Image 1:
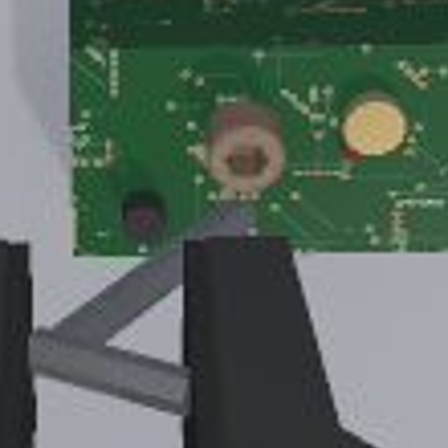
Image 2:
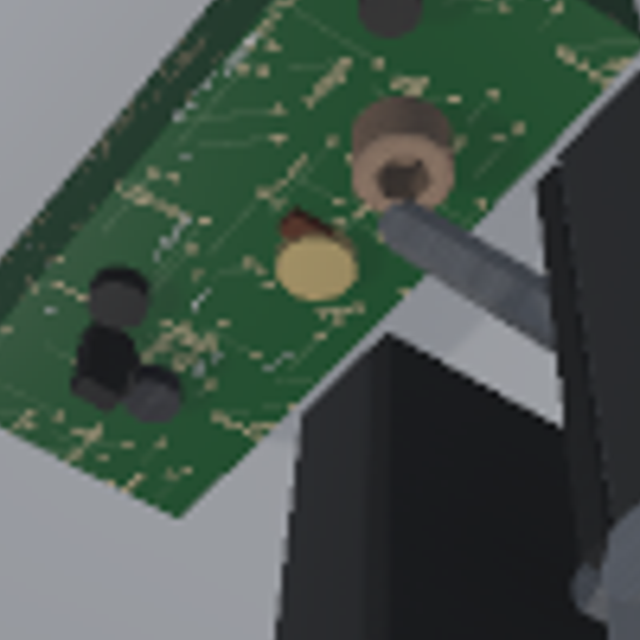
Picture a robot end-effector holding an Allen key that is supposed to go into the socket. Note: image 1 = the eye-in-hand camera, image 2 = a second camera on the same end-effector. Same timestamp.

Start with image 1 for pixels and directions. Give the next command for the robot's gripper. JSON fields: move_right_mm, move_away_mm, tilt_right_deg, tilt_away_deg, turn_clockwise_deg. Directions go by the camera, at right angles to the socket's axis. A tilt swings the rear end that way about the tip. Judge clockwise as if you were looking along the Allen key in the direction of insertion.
{"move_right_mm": 1.4, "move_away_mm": -1.3, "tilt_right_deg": 27, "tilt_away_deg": 16, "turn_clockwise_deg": 0}
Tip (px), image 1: (240, 214)
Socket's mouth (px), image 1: (246, 161)
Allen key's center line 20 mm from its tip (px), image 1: (155, 277)
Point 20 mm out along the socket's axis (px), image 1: (260, 262)
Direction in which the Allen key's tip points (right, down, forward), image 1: [0.47, -0.28, 0.84]
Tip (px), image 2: (399, 222)
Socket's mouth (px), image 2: (403, 178)
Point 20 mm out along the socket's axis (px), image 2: (409, 334)
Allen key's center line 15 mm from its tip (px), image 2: (496, 282)
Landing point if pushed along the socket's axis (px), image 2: (397, 160)
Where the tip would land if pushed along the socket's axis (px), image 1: (235, 172)
